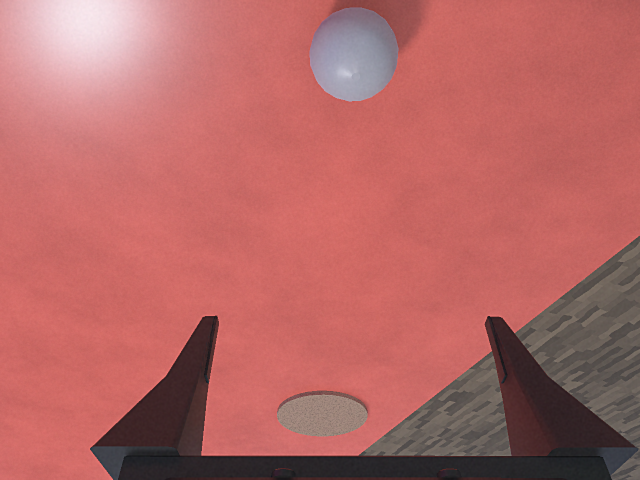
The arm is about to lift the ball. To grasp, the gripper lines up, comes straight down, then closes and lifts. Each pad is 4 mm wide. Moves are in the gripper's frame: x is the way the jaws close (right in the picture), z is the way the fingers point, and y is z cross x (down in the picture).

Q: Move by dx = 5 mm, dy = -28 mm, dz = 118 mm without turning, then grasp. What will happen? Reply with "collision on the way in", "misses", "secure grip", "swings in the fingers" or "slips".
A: secure grip
